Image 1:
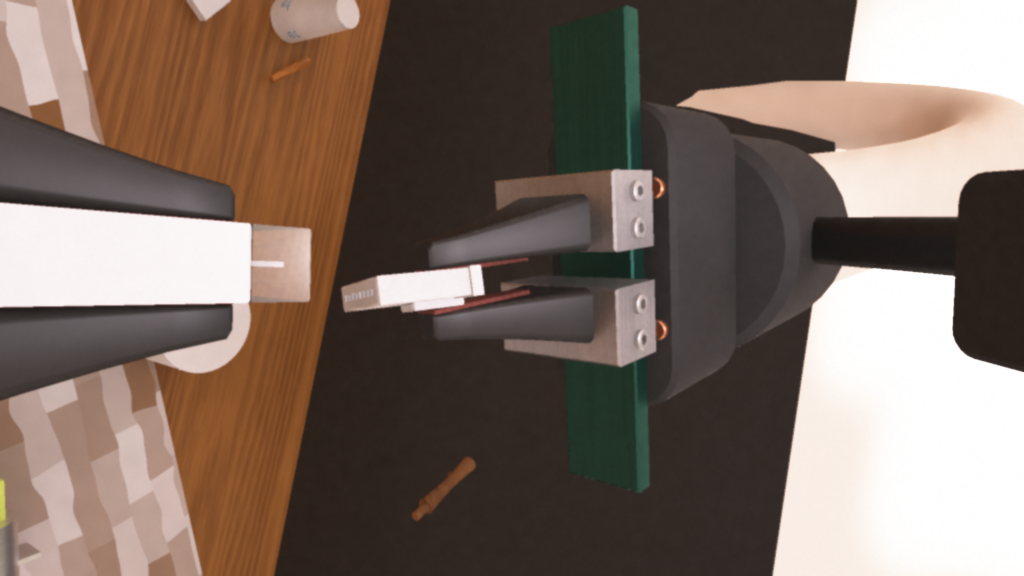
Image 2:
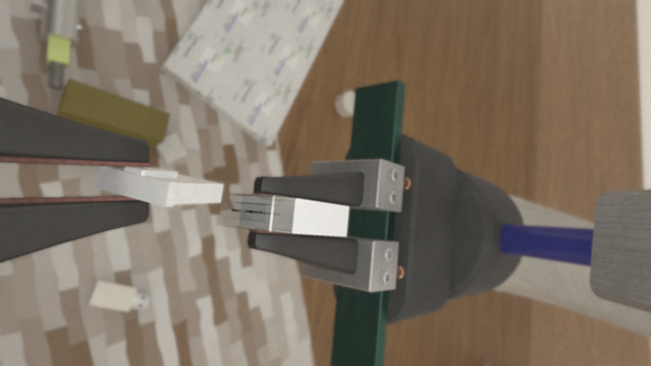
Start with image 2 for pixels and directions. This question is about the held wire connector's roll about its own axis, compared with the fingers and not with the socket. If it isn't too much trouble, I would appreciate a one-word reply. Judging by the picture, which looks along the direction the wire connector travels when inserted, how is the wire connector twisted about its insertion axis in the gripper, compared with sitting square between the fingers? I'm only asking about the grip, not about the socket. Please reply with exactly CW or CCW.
CW

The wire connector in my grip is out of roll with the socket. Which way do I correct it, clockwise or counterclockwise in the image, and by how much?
Counterclockwise, by 8°.

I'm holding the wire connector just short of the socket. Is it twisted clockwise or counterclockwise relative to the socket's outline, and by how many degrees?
Clockwise, 8 degrees.

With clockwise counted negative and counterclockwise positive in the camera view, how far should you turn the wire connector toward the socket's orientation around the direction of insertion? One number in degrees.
+8°

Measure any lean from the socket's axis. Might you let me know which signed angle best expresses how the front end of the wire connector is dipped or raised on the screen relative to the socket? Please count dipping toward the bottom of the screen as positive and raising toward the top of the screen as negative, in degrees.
-6°

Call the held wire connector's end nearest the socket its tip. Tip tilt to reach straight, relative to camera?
18° toward the camera.

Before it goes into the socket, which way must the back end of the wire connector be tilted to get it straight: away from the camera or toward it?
The back end must be tilted 18° away from the camera.

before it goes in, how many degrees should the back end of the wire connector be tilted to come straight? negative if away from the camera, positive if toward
-18°

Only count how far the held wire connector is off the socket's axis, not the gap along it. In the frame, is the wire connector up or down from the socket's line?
It's up from the line in the frame.

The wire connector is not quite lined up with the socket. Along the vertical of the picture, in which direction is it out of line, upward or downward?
Upward
